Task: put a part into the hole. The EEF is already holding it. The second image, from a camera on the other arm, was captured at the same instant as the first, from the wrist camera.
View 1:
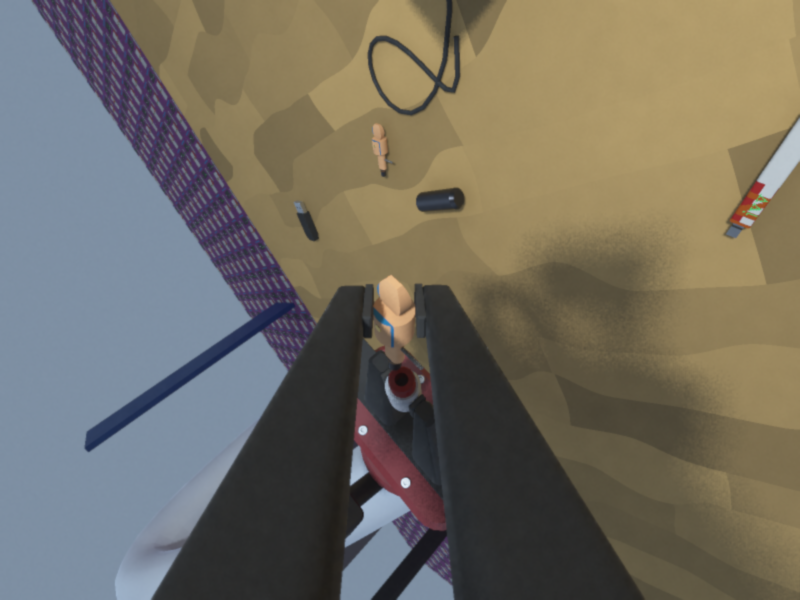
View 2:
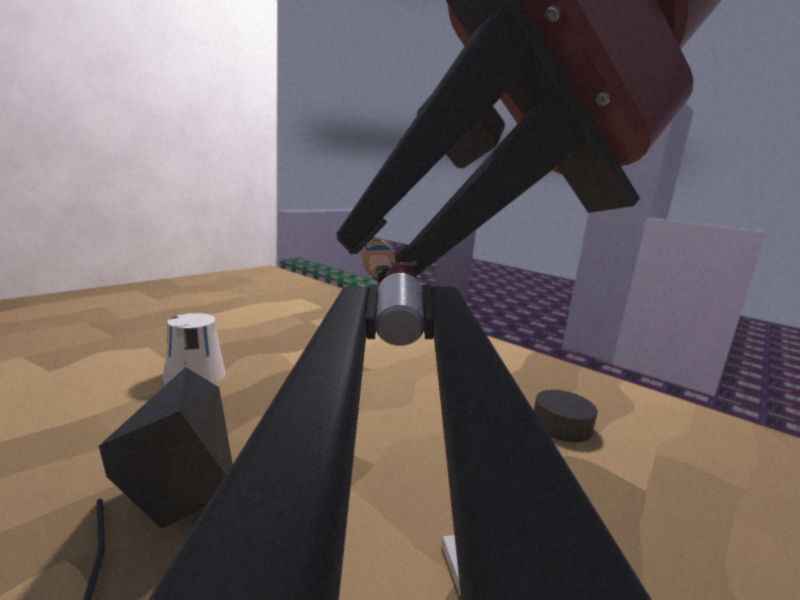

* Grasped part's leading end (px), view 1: x=394, y=365
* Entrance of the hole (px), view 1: x=401, y=379
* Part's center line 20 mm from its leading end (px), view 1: x=394, y=327
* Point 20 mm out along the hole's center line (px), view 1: x=397, y=361
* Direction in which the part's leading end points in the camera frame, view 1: [0.00, 0.60, 0.80]
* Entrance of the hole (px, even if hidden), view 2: x=399, y=277
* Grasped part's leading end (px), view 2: x=385, y=277
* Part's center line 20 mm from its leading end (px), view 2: x=378, y=260
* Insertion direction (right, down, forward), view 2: [0.00, 0.51, -0.86]
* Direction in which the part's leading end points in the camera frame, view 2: [0.13, 0.33, -0.94]
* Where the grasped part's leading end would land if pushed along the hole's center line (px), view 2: x=384, y=281
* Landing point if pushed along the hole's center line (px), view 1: x=395, y=366
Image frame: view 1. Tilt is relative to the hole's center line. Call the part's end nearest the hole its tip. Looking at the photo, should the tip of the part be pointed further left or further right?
It should be pointed further right.
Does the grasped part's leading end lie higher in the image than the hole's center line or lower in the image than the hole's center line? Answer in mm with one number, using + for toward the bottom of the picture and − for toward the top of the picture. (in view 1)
-4
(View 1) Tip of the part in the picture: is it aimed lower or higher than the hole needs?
lower
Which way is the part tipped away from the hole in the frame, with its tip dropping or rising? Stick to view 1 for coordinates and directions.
dropping
